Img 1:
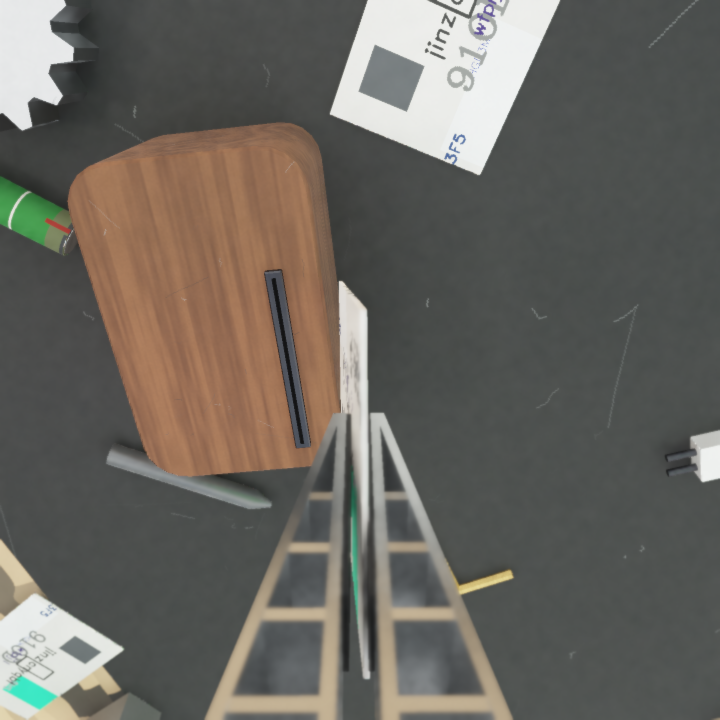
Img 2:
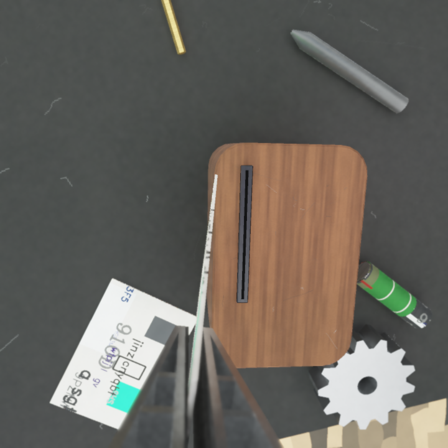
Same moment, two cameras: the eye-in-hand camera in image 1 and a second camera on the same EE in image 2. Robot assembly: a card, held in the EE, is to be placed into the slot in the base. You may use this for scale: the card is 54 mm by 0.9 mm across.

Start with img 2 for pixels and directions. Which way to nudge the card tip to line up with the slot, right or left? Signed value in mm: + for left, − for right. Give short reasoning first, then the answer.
Tip at (207, 240), slot at (244, 237)
Gap along the axis ≈ 9.1 mm
Pushed straight in, it lands at (206, 234)
Its miss has a component of 38.2 px left
Scale that way ≈ 2.45 px/mm
Offset = 38.2 / 2.45 = 15.6 mm
=> -15.6

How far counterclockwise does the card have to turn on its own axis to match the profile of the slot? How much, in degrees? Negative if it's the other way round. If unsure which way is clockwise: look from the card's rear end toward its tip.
6

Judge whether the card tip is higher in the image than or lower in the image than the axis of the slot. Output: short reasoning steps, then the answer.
Tip at (207, 240), slot at (244, 237)
Gap along the axis ≈ 9.1 mm
Pushed straight in, it lands at (206, 234)
Its miss has a component of 2.9 px up in the image
Scale that way ≈ 2.39 px/mm
Offset = 2.9 / 2.39 = 1.2 mm
=> Higher

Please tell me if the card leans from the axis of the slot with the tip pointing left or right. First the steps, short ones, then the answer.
Tip at (207, 240)
50 mm back along its center line: (196, 336)
If it were straight, that would be at (215, 288)
The difference has a component of 19.4 px left
At about 3.85 px/mm, that's 19.4 / 3.85 = 5.0 mm
Its rear end leans asin(5.0 / 50) = 6° that way, so its tip points right
=> Right

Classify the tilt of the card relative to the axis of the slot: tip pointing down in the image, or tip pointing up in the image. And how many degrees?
Up, 17°

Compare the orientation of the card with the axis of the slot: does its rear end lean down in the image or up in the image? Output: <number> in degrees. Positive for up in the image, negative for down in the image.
-17
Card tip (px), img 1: (342, 379)
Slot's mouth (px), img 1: (288, 366)
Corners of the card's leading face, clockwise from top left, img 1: (338, 286), (342, 286), (344, 468), (341, 468)
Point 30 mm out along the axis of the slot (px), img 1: (276, 423)
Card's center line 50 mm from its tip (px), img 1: (351, 430)
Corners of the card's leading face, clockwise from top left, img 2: (214, 177), (217, 178), (201, 293), (199, 293)
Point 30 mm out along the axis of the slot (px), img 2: (257, 258)
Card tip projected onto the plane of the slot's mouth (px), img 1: (342, 364)
